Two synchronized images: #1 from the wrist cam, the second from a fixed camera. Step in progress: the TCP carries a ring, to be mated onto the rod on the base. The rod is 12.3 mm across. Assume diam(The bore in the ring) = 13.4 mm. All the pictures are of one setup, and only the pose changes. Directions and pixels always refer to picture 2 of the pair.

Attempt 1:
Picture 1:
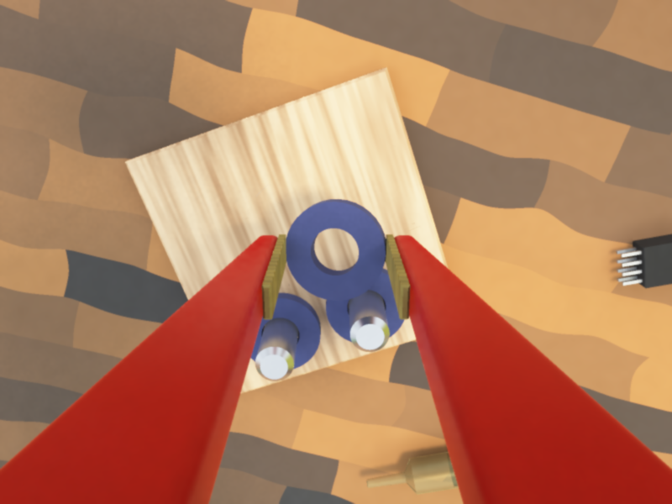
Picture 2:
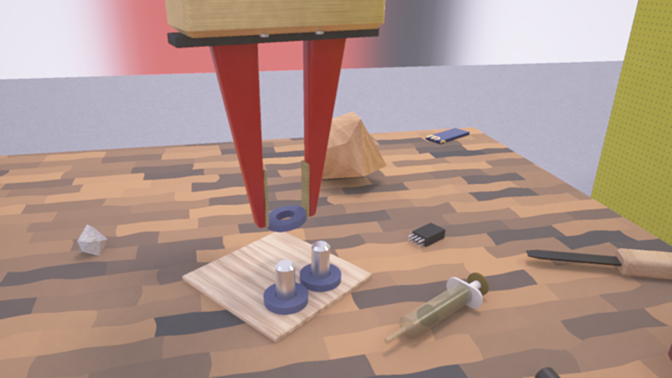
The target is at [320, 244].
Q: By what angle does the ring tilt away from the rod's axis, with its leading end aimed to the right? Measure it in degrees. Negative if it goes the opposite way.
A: 10.2

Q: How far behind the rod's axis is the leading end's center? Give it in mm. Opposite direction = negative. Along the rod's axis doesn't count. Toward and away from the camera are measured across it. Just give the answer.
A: 23

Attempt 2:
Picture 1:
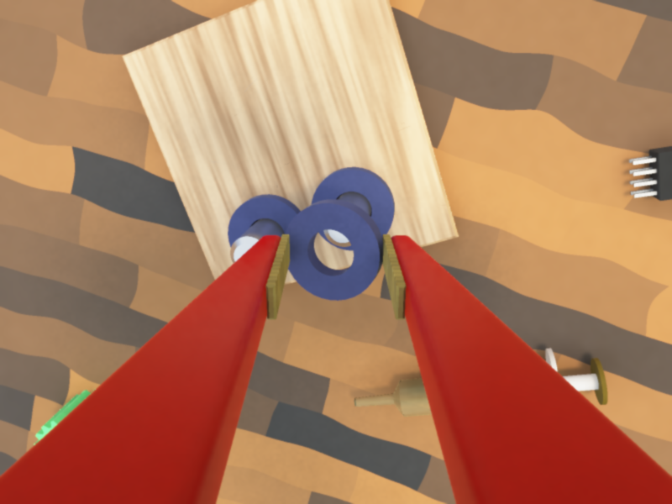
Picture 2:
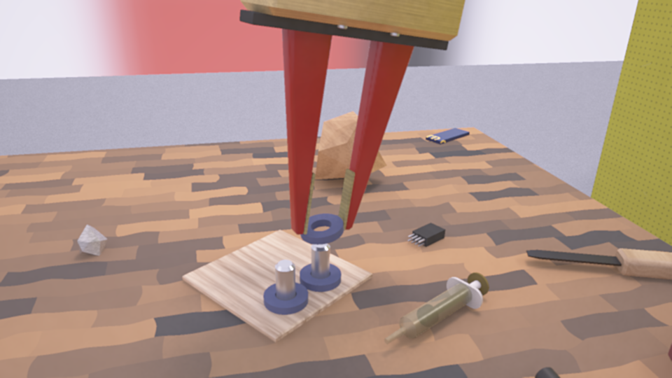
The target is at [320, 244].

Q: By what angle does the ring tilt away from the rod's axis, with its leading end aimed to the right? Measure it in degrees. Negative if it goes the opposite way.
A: 8.0

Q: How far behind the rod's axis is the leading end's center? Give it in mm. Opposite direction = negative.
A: -2

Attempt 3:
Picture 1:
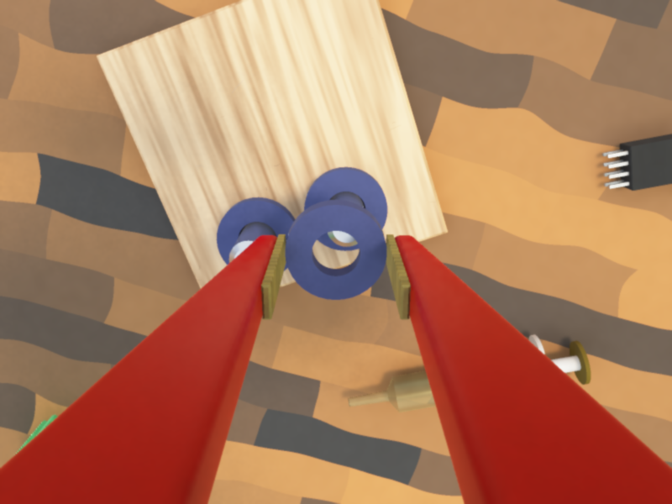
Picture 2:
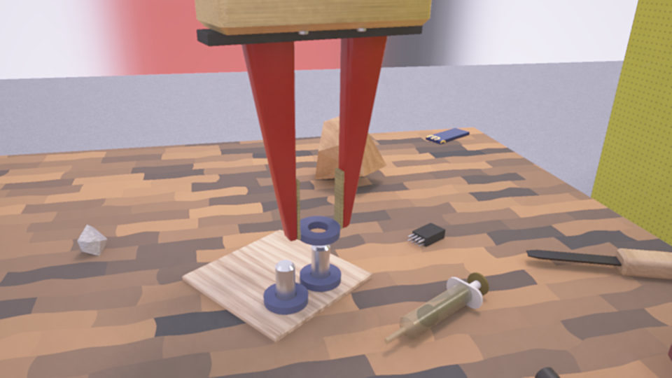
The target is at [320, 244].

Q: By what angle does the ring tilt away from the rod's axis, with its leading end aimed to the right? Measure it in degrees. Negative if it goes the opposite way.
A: -1.6

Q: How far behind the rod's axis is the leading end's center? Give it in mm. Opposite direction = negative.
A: -4

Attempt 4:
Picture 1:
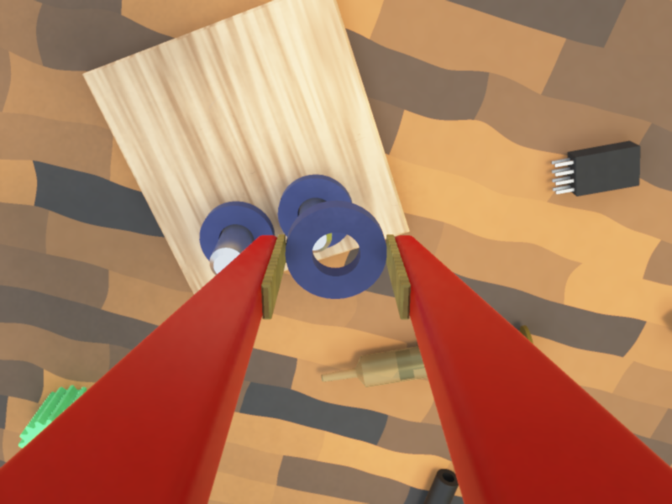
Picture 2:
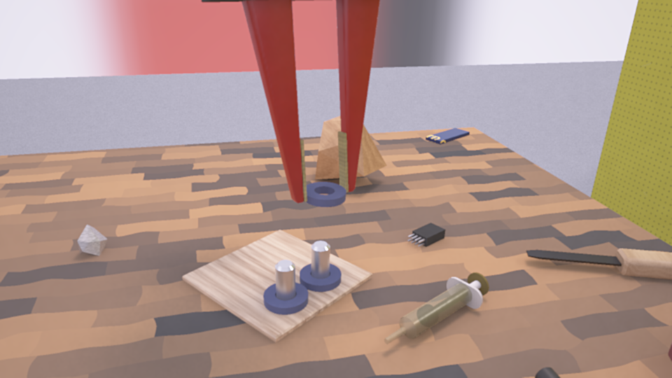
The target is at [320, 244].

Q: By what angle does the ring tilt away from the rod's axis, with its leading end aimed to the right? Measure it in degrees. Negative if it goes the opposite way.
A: -2.2

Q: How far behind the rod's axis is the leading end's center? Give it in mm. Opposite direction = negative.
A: 12

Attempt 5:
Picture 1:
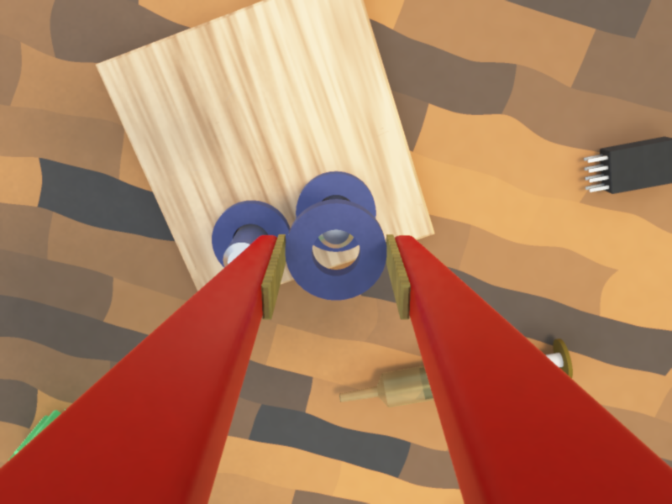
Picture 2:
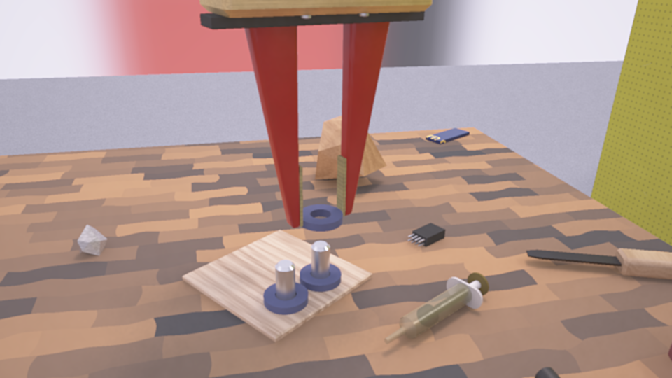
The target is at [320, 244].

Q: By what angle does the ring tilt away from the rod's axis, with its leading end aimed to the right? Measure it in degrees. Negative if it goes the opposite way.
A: 0.0

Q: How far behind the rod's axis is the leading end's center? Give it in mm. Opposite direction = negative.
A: 0

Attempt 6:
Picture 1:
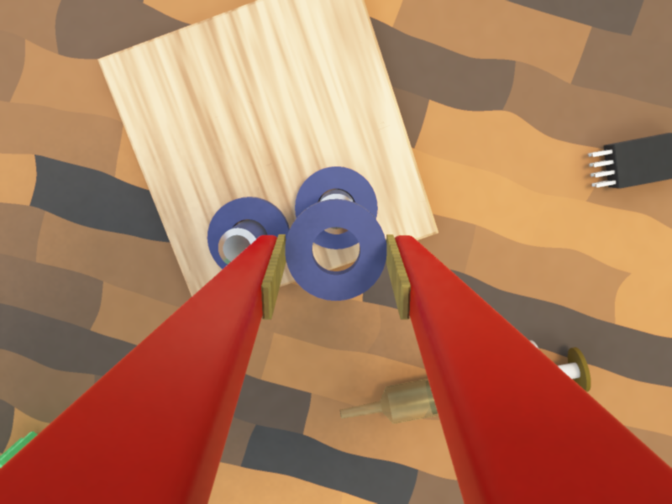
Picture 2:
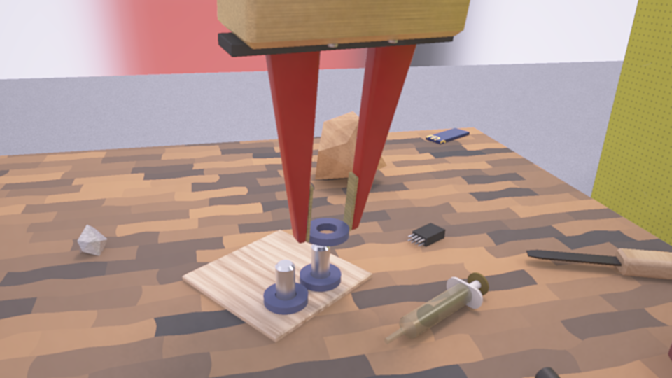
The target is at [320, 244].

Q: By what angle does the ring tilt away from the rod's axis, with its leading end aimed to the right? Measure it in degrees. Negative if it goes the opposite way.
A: 0.0

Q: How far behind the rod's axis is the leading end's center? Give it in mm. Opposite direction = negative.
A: -7
